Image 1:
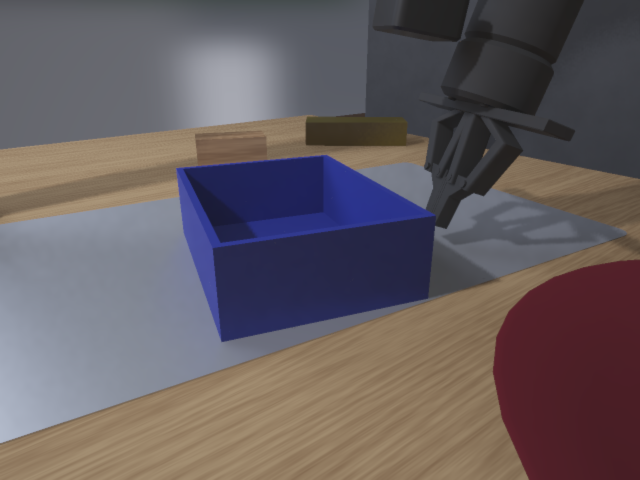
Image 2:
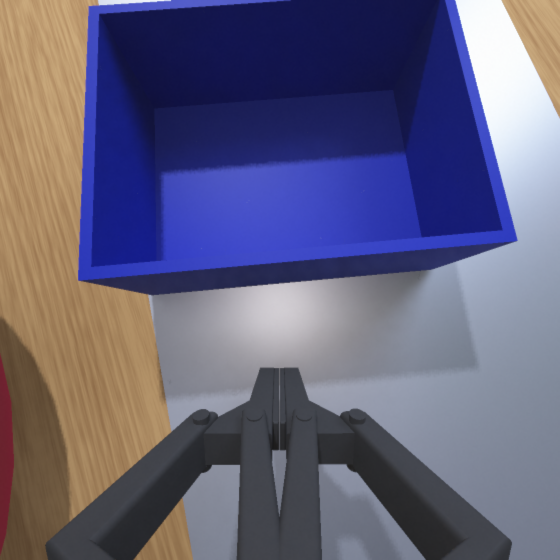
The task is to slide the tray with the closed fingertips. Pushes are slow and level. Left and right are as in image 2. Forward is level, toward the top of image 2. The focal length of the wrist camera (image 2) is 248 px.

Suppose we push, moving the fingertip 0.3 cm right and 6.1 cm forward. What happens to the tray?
It slides along with almost no turn.

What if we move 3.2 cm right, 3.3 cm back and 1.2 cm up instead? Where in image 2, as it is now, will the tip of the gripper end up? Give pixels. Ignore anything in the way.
[372, 490]
